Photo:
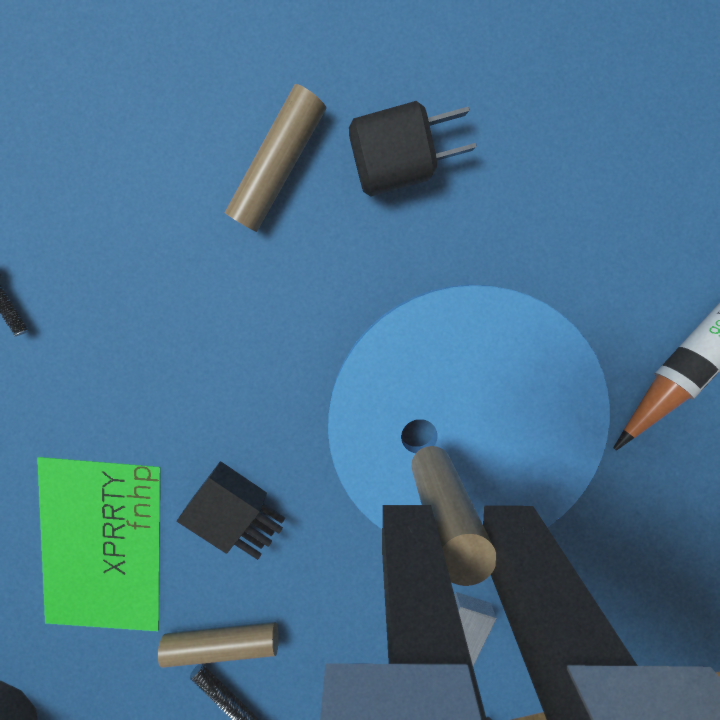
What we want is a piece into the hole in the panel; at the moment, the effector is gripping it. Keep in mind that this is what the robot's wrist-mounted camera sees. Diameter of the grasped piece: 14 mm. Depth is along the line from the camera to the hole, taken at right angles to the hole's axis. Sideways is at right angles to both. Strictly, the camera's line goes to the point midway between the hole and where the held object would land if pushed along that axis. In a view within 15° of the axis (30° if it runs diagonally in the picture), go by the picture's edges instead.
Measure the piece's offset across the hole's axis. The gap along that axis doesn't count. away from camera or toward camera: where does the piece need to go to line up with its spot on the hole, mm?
toward camera, 1.6 mm
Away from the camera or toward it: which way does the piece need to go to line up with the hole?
toward
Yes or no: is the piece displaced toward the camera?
No
